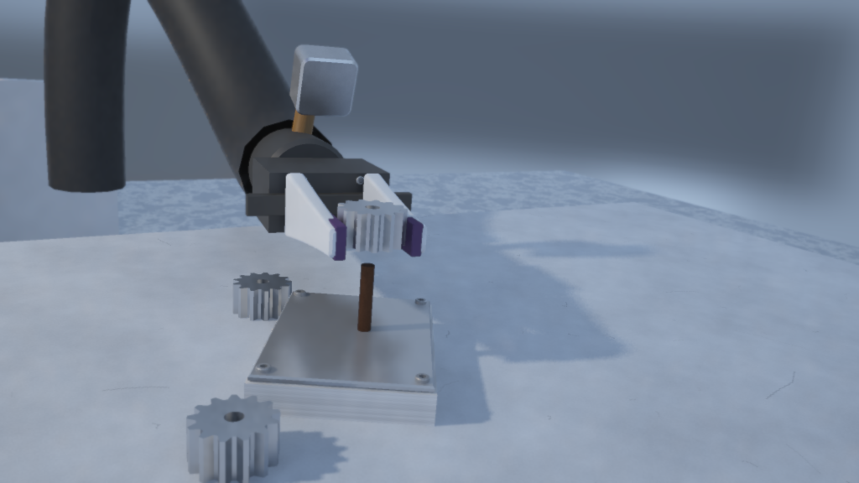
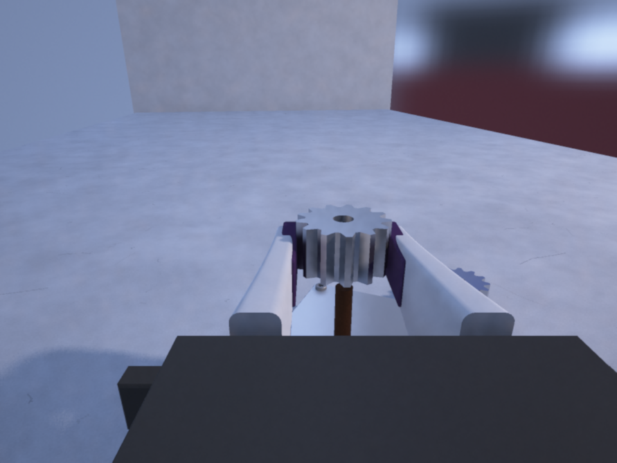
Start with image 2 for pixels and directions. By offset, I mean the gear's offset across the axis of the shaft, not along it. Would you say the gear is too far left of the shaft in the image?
Yes
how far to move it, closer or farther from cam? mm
farther, 2.1 mm
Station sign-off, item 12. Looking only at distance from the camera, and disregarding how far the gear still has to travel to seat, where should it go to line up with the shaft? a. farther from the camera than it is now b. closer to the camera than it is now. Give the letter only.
a
